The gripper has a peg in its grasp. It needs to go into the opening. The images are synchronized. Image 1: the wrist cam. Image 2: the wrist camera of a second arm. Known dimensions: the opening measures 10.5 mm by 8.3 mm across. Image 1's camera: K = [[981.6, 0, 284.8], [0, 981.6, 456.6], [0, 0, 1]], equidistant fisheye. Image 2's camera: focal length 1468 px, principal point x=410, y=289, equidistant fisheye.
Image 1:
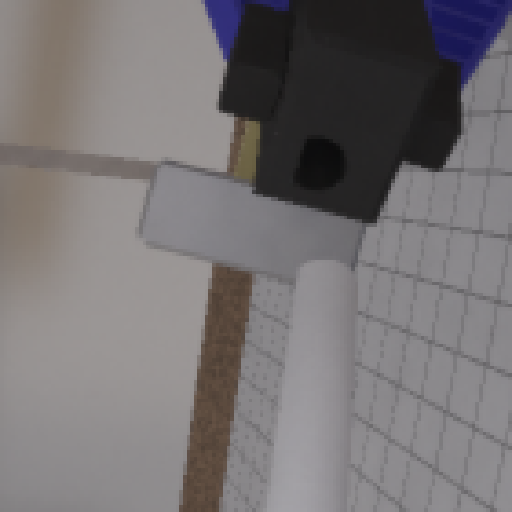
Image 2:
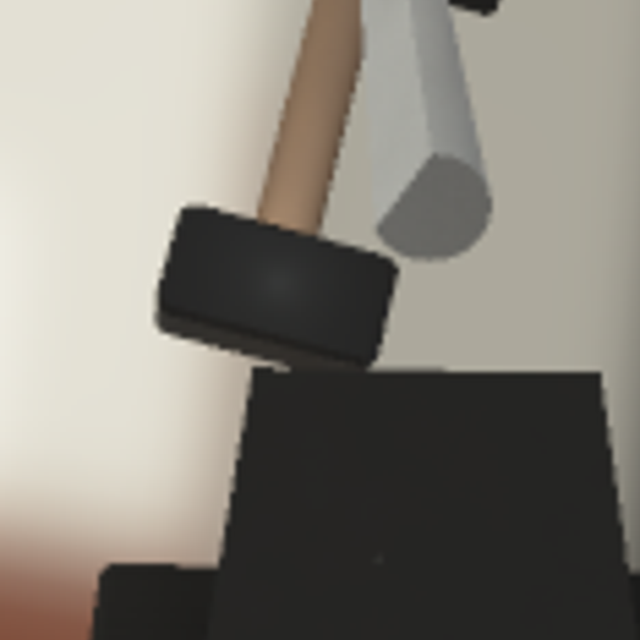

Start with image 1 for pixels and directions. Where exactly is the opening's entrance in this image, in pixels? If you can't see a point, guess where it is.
x=316, y=164

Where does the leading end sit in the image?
x=325, y=287

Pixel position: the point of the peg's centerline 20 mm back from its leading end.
x=317, y=368

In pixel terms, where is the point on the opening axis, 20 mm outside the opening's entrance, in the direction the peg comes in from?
x=316, y=228

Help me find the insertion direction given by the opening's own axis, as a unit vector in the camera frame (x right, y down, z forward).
[0.03, -0.73, 0.69]

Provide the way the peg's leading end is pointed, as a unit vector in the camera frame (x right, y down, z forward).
[0.08, -0.69, 0.72]

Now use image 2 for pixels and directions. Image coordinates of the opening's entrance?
x=386, y=467

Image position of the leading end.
x=431, y=208

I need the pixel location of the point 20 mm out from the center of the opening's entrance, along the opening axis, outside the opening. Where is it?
x=394, y=308

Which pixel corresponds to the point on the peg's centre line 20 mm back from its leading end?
x=418, y=110

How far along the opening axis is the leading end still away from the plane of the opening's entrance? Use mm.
27.8 mm

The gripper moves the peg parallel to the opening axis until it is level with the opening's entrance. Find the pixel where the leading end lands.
x=429, y=414

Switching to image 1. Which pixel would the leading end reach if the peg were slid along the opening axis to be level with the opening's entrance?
x=324, y=192

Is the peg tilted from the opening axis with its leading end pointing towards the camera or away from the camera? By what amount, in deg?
3 deg away

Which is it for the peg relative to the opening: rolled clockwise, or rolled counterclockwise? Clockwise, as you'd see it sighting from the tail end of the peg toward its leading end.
counterclockwise

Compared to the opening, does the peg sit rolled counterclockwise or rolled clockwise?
counterclockwise

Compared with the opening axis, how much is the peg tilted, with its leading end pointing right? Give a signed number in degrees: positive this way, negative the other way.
3

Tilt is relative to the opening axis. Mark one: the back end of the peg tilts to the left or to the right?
left

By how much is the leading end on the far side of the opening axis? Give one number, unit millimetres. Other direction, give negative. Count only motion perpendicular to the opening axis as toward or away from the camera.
5.5

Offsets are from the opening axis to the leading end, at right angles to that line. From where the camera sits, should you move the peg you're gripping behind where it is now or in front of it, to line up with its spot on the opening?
In front

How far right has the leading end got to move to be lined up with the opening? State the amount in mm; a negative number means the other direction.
-1.3

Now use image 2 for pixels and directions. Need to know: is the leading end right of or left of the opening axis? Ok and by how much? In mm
2.8 mm right

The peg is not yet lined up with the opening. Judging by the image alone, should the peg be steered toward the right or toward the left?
Toward the left
